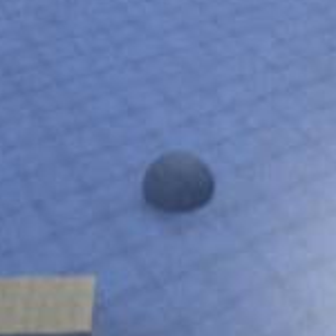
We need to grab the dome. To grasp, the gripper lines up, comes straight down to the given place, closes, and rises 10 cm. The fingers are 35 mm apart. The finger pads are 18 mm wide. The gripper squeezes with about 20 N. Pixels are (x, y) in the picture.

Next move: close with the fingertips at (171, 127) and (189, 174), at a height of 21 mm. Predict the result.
The fingers miss it, and close on air.
